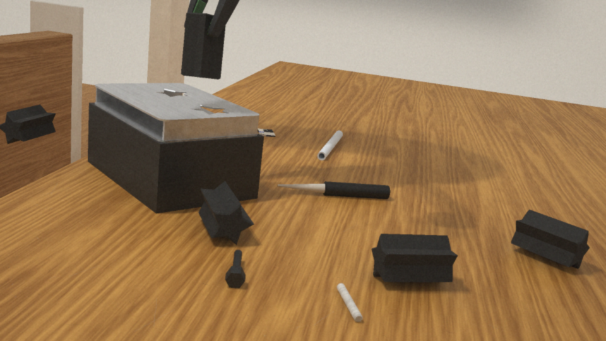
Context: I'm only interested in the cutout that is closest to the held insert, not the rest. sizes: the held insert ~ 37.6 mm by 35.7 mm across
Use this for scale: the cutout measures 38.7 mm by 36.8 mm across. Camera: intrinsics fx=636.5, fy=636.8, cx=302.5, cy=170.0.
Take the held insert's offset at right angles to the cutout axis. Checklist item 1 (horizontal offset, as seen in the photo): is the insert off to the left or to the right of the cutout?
Left
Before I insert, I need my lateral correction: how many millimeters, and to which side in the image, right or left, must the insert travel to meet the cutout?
12.4 mm, right
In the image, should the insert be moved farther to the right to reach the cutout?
Yes
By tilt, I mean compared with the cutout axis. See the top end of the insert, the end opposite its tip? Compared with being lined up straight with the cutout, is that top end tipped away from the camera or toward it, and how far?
Away from the camera, 9 degrees.
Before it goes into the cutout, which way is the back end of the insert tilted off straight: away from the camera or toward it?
The back end is tilted 9° away from the camera.
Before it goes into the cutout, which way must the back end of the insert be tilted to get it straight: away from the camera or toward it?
The back end must be tilted 9° toward the camera.
